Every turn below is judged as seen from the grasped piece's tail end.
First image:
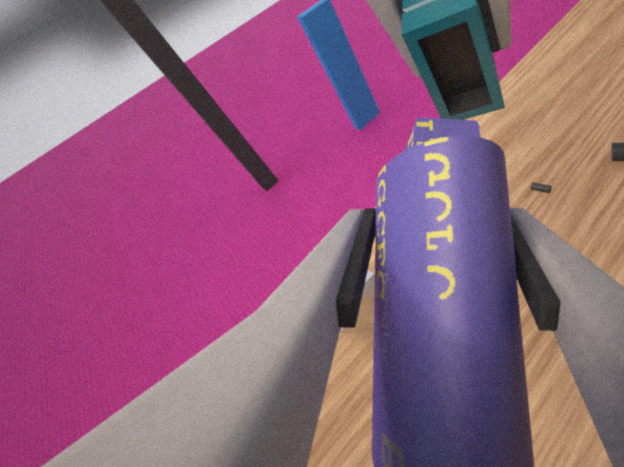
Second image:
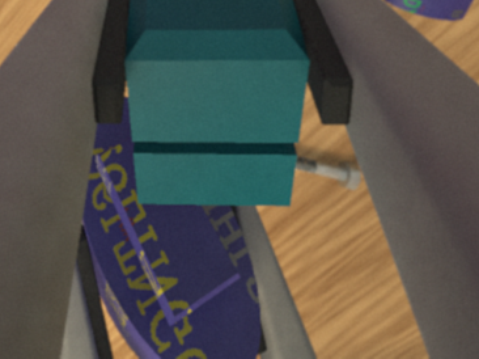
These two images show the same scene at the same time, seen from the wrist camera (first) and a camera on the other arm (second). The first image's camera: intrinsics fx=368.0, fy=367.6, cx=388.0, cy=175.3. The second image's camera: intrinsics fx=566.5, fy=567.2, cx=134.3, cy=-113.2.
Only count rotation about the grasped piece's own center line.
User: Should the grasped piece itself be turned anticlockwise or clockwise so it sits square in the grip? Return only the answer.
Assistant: Anticlockwise

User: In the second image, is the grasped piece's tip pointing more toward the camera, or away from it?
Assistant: Toward
